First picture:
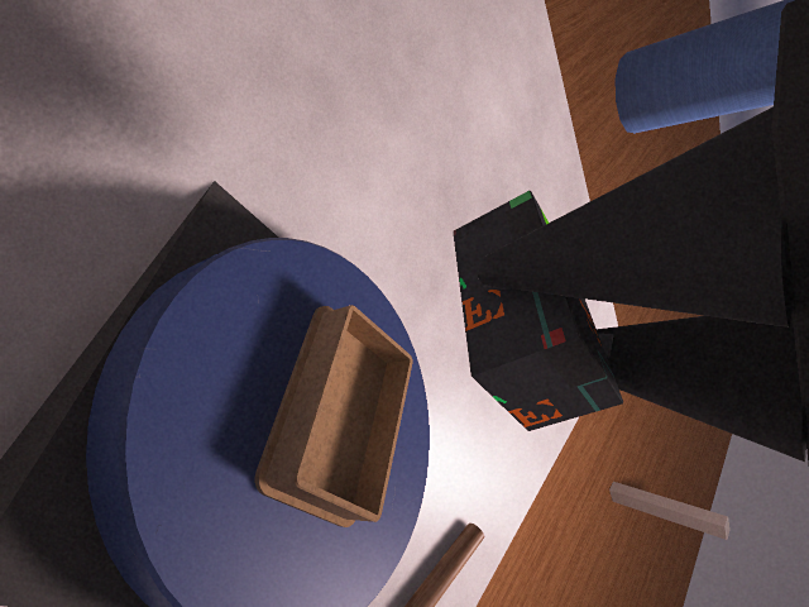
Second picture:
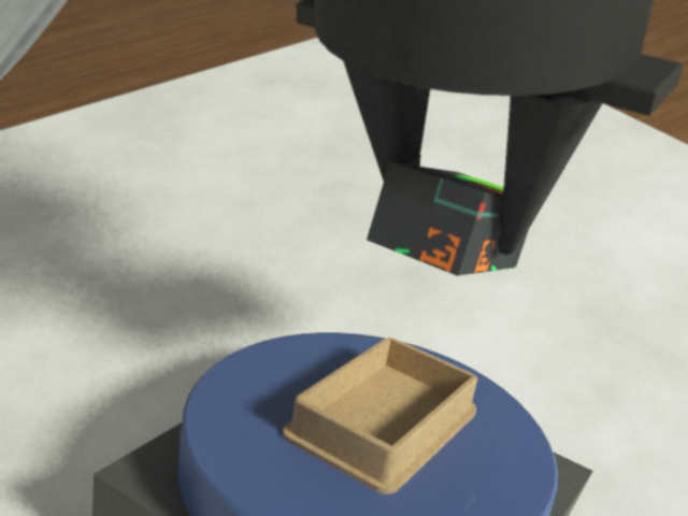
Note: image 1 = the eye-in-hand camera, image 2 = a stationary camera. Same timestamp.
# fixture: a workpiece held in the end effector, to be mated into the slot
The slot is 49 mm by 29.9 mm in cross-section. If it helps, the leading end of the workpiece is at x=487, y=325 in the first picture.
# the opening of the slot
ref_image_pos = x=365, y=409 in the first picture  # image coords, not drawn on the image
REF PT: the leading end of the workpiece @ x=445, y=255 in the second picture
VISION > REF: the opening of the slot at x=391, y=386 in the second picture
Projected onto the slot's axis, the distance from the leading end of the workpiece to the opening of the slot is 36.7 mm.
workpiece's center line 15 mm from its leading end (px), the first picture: x=542, y=302
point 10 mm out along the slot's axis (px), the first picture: x=392, y=406
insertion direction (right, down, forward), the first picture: [-0.79, 0.20, 0.58]
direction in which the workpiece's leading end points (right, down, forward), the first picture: [-0.82, 0.39, 0.43]
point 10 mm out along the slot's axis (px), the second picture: x=397, y=357
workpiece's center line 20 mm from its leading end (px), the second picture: x=466, y=190
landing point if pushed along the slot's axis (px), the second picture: x=422, y=361
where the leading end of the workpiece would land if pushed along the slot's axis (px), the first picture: x=379, y=347
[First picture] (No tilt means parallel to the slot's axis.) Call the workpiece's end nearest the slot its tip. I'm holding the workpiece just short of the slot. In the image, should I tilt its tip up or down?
Up
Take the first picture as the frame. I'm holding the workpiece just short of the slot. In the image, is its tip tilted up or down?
Down
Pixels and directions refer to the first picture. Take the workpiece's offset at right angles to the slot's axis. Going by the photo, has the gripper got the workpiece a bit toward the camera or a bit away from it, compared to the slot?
A bit away from the camera, 10 mm.
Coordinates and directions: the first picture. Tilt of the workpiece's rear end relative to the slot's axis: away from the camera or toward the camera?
away
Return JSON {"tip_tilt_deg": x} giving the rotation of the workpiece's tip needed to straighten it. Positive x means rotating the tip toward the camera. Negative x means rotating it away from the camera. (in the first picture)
{"tip_tilt_deg": -8}
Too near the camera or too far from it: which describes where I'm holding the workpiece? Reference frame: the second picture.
Too far from it.
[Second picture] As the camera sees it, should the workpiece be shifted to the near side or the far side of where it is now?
the near side
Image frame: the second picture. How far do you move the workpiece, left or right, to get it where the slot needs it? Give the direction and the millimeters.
7 mm left
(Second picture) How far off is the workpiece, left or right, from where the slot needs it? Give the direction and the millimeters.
7 mm right
